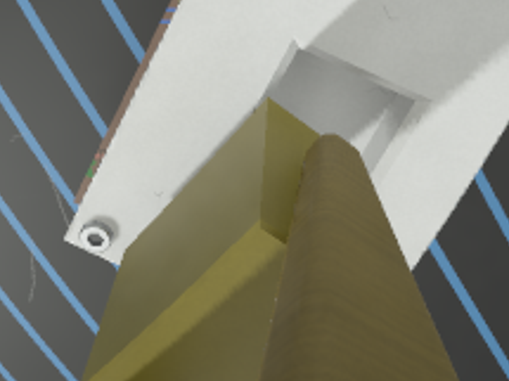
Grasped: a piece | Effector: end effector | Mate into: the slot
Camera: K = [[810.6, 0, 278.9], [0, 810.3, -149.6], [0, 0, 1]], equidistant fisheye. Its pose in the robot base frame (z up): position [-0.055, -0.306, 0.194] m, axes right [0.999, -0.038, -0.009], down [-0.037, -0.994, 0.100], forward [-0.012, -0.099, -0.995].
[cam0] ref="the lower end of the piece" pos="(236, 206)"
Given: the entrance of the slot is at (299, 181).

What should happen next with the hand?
Roll the piece 13° counterclockwise, as seen from its rear end. Shift the piece 11 mm right and 2 mm toward the camera. Then slide it straight in.

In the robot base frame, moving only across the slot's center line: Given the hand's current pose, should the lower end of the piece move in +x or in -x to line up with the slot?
+x

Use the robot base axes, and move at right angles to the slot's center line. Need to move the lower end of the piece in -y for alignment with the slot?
No

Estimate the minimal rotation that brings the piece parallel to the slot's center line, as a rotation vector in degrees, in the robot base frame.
[0, 0, 0]

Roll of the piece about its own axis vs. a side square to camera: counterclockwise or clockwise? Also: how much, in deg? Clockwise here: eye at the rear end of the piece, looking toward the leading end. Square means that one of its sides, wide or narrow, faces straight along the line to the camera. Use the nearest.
32° clockwise

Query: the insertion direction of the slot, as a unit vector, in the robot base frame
[0.00, 0.00, -1.00]

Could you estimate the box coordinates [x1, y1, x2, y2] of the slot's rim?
[189, 51, 417, 291]

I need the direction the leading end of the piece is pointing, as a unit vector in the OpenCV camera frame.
[0.01, -0.10, 0.99]

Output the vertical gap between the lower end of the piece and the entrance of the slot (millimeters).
8

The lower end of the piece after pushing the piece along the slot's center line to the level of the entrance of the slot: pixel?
(238, 186)

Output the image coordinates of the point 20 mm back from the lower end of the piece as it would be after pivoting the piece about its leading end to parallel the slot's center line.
(229, 268)

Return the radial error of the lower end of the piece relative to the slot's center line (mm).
12
